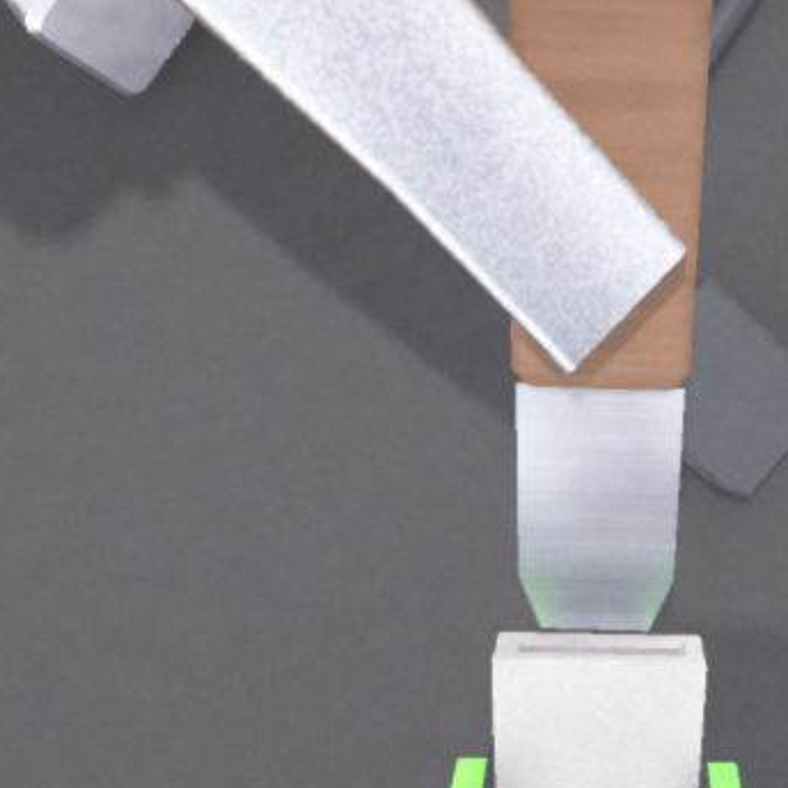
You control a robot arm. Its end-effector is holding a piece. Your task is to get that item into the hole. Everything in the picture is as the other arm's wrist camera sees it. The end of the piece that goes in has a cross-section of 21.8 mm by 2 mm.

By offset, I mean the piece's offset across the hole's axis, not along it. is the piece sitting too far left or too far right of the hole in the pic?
too far left
